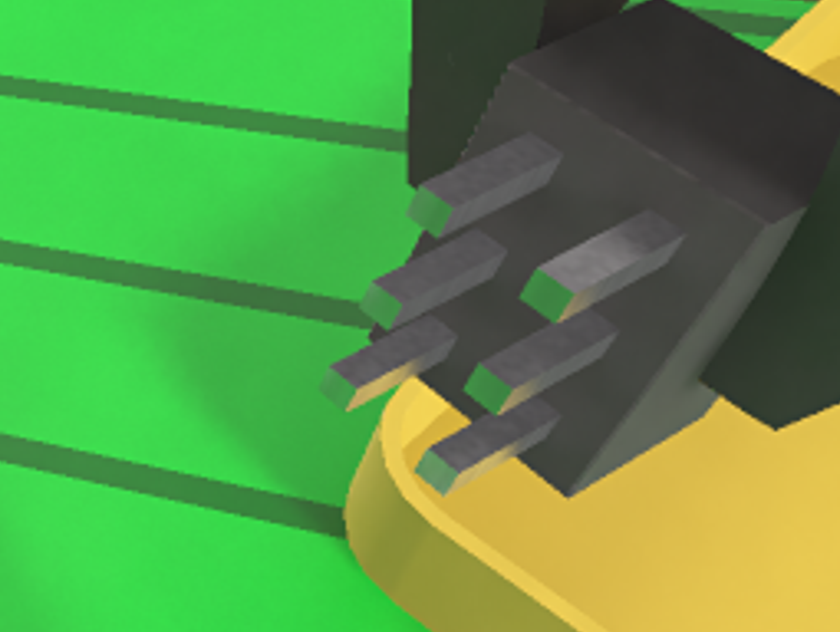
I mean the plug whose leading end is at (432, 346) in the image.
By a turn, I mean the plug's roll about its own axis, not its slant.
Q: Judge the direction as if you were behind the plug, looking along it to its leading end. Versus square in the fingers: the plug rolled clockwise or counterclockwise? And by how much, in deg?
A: counterclockwise, 2°

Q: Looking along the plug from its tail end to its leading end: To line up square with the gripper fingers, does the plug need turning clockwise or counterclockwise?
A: clockwise

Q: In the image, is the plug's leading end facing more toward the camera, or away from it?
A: toward
